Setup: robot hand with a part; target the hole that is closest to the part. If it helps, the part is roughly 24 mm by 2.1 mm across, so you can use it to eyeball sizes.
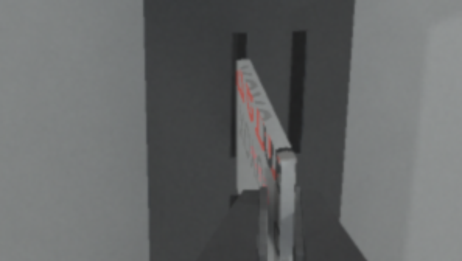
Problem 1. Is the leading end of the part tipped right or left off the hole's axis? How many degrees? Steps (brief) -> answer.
Leading end at (243, 125)
30 mm back along its center line: (283, 232)
If it were straight, that would be at (273, 232)
The difference has a component of 9.3 px right
At about 7.68 px/mm, that's 9.3 / 7.68 = 1.2 mm
Its tail end leans asin(1.2 / 30) = 2° that way, so its leading end points left
Answer: Left, 2°
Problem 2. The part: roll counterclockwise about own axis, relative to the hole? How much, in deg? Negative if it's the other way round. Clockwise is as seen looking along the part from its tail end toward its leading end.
1
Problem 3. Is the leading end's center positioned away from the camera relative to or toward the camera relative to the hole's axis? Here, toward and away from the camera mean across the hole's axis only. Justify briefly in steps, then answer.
Leading end at (243, 125), hole at (239, 97)
Gap along the axis ≈ 8.5 mm
Pushed straight in, it lands at (236, 103)
Its miss has a component of 4.5 px away from the camera
Scale that way ≈ 5.01 px/mm
Offset = 4.5 / 5.01 = 0.9 mm
Answer: Away
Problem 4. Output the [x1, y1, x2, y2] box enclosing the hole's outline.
[231, 33, 247, 158]
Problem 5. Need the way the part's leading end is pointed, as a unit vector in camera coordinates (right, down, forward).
[-0.21, -0.31, 0.93]
